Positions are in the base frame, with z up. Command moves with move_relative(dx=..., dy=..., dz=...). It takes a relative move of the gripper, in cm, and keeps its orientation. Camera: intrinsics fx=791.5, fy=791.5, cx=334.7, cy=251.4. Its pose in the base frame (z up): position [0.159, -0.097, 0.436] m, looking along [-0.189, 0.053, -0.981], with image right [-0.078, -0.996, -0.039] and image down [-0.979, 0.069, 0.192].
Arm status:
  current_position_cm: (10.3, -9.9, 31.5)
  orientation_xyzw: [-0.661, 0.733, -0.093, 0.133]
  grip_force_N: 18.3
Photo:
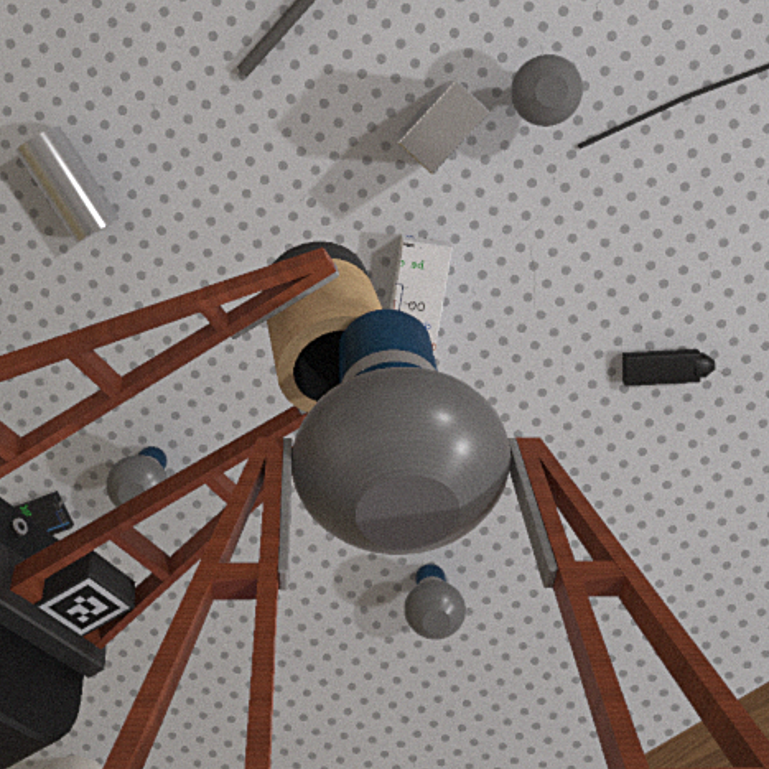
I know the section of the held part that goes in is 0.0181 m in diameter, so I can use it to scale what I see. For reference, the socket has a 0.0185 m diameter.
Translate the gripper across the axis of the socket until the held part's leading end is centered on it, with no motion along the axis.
move_relative(dx=-0.5, dy=0.9, dz=0.0)
